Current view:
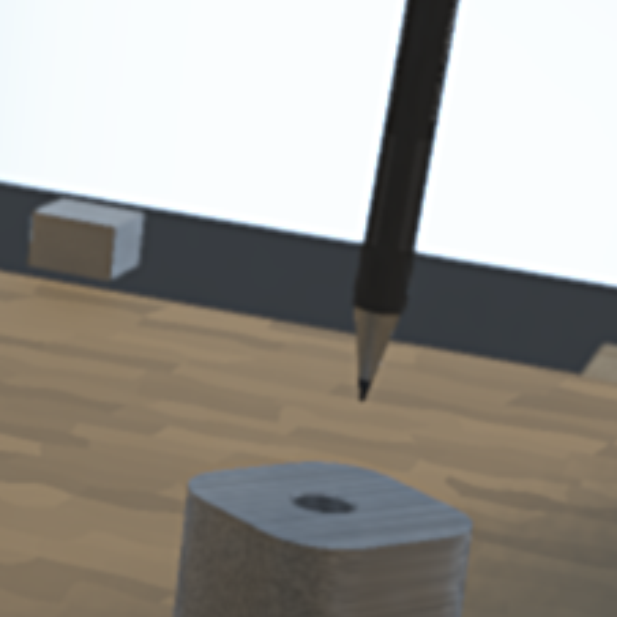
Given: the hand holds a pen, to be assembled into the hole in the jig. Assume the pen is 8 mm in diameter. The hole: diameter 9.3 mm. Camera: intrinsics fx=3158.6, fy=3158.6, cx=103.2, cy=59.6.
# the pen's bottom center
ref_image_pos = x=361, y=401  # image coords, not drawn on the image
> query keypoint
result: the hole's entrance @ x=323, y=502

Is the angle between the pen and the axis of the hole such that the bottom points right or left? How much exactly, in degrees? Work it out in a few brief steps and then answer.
Bottom at x=361, y=401
50 mm back along its center line: x=420, y=70
If it were straight, that would be at x=401, y=67
The difference has a component of 18.5 px right
At about 6.98 px/mm, that's 18.5 / 6.98 = 2.7 mm
Its rear end leans asin(2.7 / 50) = 3° that way, so its bottom points left
Final answer: 3 degrees left
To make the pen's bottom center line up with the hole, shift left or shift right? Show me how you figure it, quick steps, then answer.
Bottom at x=361, y=401, hole at x=323, y=502
Gap along the axis ≈ 14.4 mm
Pushed straight in, it lands at x=350, y=495
Its miss has a component of 25.6 px right
Scale that way ≈ 6.84 px/mm
Offset = 25.6 / 6.84 = 3.7 mm
Final answer: Left
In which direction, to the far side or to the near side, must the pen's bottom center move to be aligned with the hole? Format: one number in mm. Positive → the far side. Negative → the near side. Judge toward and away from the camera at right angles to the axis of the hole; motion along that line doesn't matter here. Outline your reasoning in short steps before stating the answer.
Bottom at x=361, y=401, hole at x=323, y=502
Gap along the axis ≈ 14.4 mm
Pushed straight in, it lands at x=350, y=495
Its miss has a component of 10.7 px to the far side
Scale that way ≈ 2.02 px/mm
Offset = 10.7 / 2.02 = 5.3 mm
Final answer: -5.3
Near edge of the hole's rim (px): x=322, y=511
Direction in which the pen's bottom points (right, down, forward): [-0.15, 0.97, 0.19]
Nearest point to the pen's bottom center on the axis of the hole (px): x=334, y=407
